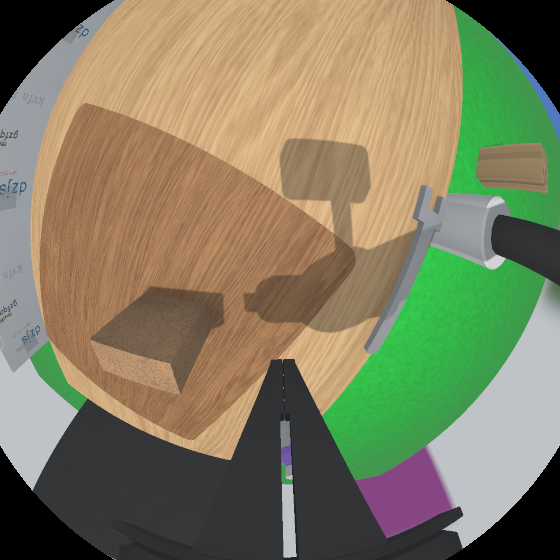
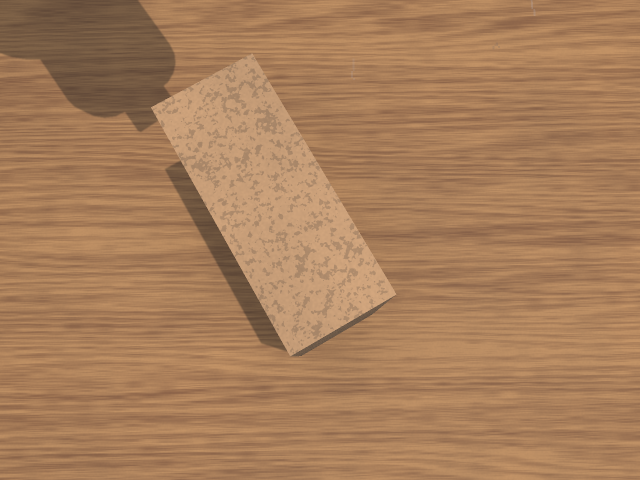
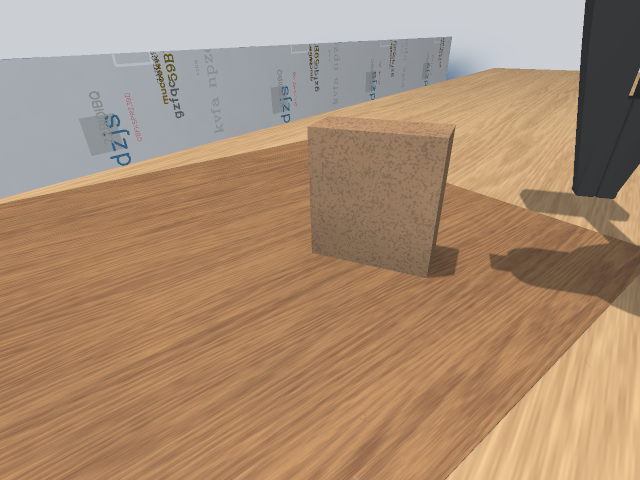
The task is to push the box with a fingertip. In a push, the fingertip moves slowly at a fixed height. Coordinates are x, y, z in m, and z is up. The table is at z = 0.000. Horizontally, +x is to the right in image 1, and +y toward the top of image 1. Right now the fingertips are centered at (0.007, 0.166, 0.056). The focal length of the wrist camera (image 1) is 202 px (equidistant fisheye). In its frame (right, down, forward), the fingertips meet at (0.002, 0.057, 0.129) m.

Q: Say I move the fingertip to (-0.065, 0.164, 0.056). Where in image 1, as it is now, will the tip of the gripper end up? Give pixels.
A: (184, 360)

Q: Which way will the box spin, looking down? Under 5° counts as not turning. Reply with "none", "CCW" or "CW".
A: none

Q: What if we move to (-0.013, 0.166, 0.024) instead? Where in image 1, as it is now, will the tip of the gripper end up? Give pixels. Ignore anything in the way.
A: (257, 336)

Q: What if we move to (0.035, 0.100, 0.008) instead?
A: (307, 376)

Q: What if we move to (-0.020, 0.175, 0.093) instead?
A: (231, 398)

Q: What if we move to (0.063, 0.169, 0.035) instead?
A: (352, 338)

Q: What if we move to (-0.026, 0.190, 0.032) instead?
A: (236, 315)

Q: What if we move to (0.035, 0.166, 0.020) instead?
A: (315, 332)

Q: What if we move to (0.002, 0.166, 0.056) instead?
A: (275, 363)

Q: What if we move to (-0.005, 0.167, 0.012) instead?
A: (267, 327)
